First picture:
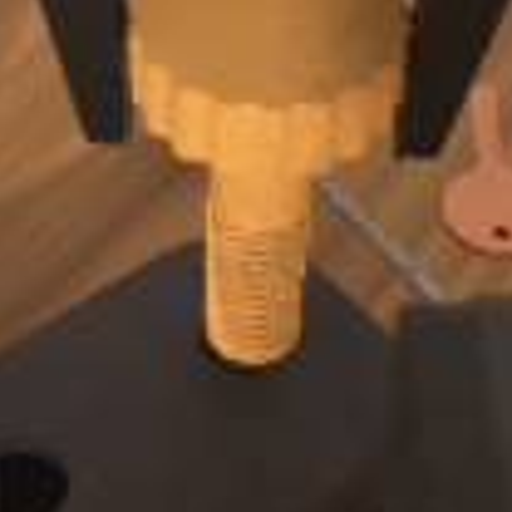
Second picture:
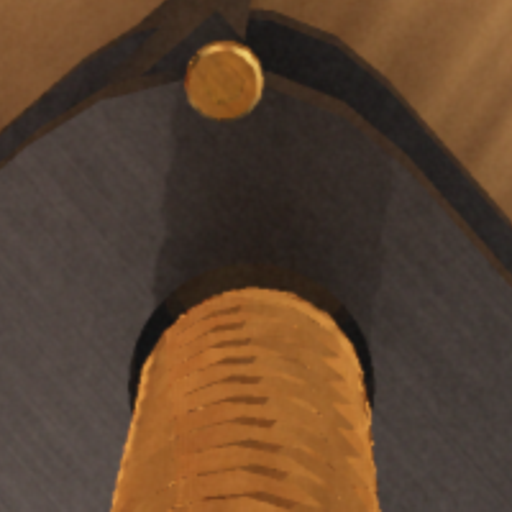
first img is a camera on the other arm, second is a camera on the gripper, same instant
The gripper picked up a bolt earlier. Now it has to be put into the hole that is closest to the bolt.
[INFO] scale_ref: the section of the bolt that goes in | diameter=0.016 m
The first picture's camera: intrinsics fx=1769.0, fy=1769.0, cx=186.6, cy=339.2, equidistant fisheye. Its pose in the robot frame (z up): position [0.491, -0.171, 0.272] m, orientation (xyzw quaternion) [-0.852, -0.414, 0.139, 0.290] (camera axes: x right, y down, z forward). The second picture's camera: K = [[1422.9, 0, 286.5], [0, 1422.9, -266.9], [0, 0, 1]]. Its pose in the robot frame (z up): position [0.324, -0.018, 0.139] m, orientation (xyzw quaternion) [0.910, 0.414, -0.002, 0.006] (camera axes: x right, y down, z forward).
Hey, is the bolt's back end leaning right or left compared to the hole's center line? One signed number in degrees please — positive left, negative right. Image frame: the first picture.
0
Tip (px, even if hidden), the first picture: [252, 327]
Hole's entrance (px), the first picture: [250, 333]
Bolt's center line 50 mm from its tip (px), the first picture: [263, 113]
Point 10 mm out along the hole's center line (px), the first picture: [252, 296]
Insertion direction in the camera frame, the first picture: [0.00, 0.61, 0.79]
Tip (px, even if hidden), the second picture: [254, 397]
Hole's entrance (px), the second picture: [251, 386]
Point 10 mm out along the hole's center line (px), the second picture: [246, 460]
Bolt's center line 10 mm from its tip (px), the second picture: [249, 473]
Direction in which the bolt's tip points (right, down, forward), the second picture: [0.01, -0.01, 1.00]
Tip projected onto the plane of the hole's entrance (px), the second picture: [255, 386]
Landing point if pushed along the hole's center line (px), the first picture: [251, 333]
